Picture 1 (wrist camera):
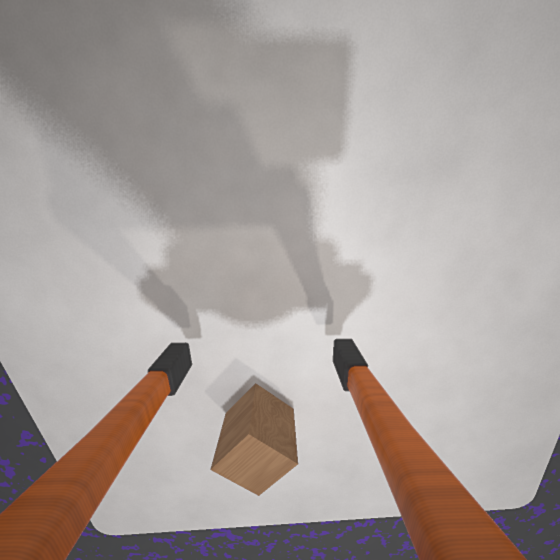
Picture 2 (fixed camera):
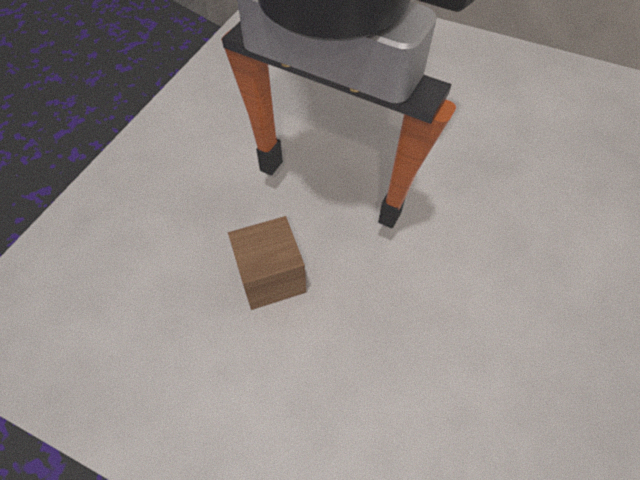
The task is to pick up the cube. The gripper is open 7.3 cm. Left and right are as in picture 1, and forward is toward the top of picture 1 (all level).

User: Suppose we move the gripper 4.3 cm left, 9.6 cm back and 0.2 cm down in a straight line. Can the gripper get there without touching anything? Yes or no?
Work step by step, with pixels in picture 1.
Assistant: Path of the gripper's tip: (261, 352) to (199, 477)
Height above the table: 1.9 cm to 1.7 cm
After 5.5 cm, a finger hits the cube at (289, 432).
Answer: No
